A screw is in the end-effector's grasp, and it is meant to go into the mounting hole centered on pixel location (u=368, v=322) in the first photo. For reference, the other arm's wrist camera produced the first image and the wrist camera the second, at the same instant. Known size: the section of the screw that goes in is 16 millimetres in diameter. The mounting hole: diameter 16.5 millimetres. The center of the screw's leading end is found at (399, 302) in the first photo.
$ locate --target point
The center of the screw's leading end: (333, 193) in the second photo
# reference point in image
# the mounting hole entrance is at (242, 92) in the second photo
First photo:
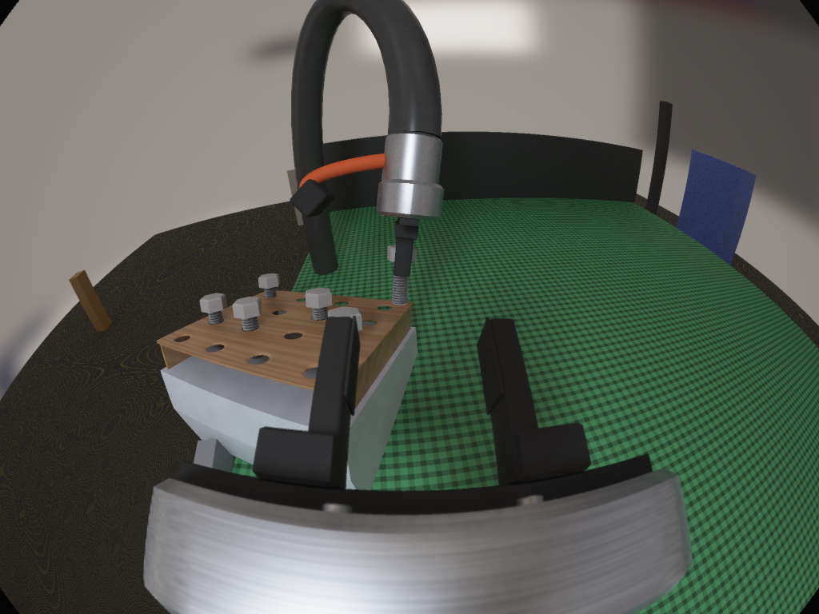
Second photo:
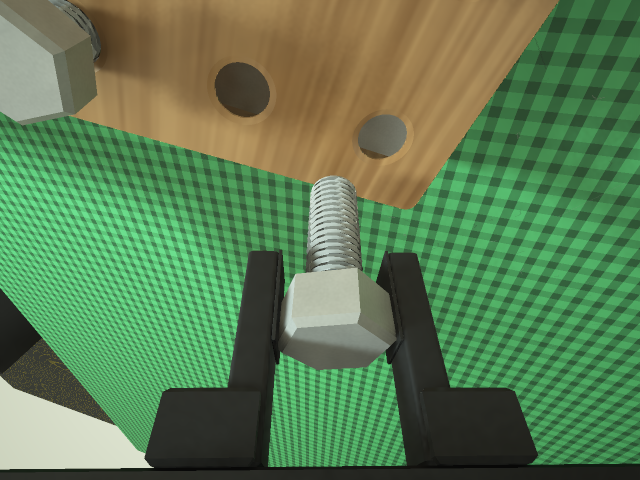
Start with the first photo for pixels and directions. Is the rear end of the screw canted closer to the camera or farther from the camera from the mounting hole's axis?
closer

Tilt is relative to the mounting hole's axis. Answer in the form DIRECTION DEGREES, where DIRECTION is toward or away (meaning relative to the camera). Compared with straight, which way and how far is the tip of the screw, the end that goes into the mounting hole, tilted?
away 2

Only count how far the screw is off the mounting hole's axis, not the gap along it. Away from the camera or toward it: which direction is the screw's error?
Away from the camera.

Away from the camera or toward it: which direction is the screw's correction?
Toward the camera.

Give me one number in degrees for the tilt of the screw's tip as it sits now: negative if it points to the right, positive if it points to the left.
+2°

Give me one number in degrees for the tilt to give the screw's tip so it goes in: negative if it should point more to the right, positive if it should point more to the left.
-2°
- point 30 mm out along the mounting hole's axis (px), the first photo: (367, 290)
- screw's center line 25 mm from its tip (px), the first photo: (400, 278)
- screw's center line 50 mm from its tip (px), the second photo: (334, 322)
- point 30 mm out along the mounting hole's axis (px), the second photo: (223, 142)
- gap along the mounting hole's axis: 10 mm
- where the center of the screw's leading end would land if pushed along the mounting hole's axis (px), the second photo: (332, 177)
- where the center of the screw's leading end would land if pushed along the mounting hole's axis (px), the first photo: (399, 312)

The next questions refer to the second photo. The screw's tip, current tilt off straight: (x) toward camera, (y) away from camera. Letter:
x

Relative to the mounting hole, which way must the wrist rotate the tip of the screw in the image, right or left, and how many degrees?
Left, 2 degrees

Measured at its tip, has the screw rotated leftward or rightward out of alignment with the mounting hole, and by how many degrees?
Rightward, 2°

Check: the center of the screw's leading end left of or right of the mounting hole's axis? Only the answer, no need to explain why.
right
